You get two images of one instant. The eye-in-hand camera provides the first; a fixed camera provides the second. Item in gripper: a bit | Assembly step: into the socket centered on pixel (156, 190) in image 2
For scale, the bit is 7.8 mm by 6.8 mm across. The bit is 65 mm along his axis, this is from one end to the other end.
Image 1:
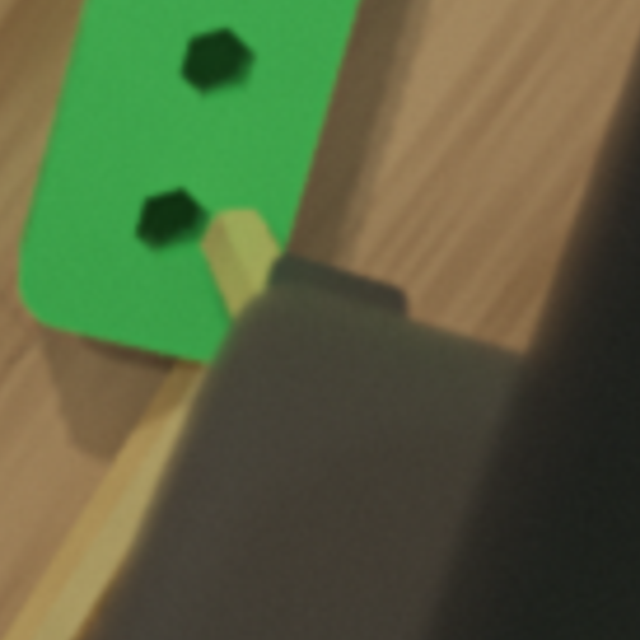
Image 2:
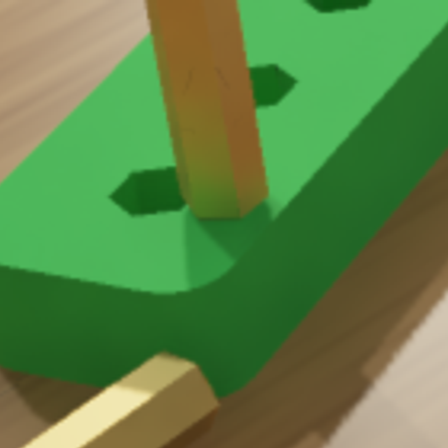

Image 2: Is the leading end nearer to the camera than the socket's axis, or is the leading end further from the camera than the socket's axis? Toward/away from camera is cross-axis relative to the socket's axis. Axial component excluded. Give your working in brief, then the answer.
Image 2: leading end at (226, 199), socket at (156, 190)
Image 1: leading end at (236, 239), socket at (172, 224)
Let g be the gap along the axis, d the offset away from image 2's camera, and s the offset to the right in image 2
s ≈ 5.8 mm
In image 2 it looks -1.9 mm out along the axis: 0.85 g + 0.52 d - 0.01 s = -1.9
In image 1 it looks 3.5 mm out along the axis: 0.28 g - 0.96 d - 0.07 s = 3.5
Solving: g = 0.3 mm, d = -4.0 mm
=> Nearer
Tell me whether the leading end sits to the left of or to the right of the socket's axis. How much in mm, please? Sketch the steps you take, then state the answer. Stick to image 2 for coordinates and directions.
Leading end at (226, 199), socket at (156, 190)
Gap along the axis ≈ 0.3 mm
Pushed straight in, it lands at (226, 202)
Its miss has a component of 66.6 px to the right
Scale that way ≈ 11.5 px/mm
Offset = 66.6 / 11.5 = 5.8 mm
=> 5.8 mm right
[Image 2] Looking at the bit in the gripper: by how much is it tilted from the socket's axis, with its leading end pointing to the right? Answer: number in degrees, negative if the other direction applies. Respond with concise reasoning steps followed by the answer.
Leading end at (226, 199)
10 mm back along its center line: (209, 103)
If it were straight, that would be at (205, 100)
The difference has a component of 3.0 px to the right
At about 11.79 px/mm, that's 3.0 / 11.79 = 0.3 mm
Its back end leans asin(0.3 / 10) = 2° that way, so its leading end points to the left
=> -2
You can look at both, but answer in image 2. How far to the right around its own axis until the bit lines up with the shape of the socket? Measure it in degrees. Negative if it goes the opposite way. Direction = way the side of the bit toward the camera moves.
11
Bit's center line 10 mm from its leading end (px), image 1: (252, 271)
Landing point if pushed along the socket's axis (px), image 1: (236, 238)
